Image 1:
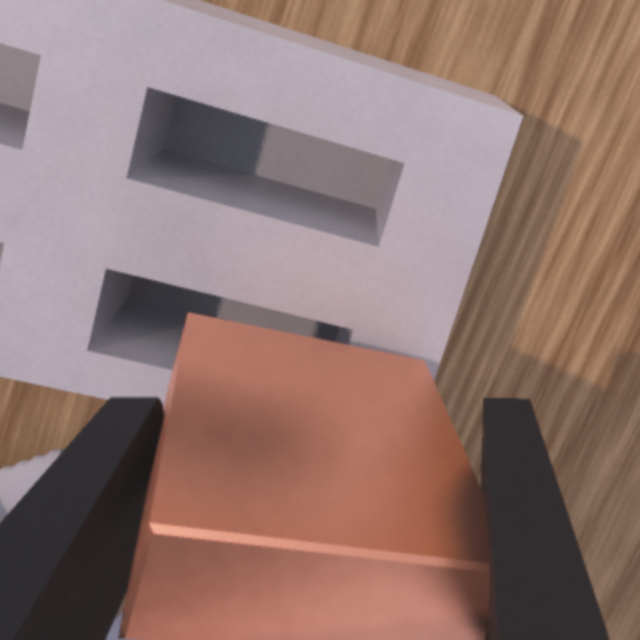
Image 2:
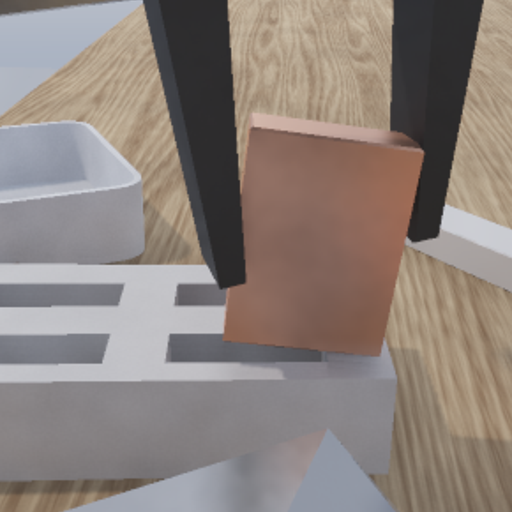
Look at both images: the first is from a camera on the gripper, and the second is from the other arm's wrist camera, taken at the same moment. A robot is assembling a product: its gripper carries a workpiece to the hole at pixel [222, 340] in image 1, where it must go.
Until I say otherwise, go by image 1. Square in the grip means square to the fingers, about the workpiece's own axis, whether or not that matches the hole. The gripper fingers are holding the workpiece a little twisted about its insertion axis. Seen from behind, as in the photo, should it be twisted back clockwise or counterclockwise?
Counterclockwise

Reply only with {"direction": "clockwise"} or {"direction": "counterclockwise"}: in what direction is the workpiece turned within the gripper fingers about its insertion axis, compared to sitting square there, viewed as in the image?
{"direction": "clockwise"}

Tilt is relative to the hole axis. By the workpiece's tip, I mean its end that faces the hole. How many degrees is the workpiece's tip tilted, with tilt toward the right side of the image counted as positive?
-7°

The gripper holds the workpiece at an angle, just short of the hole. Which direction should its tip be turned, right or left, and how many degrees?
Right, 7 degrees

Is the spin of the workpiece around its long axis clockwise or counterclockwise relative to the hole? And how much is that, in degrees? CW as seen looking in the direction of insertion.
0°

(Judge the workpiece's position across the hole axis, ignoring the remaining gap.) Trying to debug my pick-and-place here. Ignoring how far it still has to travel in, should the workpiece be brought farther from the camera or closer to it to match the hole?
Closer

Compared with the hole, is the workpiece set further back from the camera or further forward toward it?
Further back

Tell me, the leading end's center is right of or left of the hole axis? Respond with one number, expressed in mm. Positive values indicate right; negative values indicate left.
13

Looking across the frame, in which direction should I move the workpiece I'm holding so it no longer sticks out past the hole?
To the left.

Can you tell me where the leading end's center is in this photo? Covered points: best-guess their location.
(300, 372)

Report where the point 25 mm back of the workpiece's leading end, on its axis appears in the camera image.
(310, 458)

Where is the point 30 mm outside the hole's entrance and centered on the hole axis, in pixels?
(185, 435)

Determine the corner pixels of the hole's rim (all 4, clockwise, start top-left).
(105, 268), (353, 329), (330, 405), (87, 350)

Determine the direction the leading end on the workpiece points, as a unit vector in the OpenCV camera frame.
[-0.25, -0.30, 0.92]

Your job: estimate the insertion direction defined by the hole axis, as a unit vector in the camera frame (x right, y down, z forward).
[-0.14, -0.28, 0.95]

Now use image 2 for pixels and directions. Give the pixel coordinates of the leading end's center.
(300, 336)

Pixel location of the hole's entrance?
(246, 347)

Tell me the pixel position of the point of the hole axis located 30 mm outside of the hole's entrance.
(247, 234)

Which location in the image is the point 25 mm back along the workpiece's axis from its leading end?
(316, 243)

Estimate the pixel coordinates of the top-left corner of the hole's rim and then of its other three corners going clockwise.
(169, 333), (323, 332), (328, 361), (164, 363)

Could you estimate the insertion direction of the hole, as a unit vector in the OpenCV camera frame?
[-0.04, 0.91, 0.42]

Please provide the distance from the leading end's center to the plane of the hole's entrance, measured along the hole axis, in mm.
3

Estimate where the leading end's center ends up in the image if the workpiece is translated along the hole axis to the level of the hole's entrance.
(300, 348)

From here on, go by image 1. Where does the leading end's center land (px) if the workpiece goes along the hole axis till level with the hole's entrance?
(301, 363)
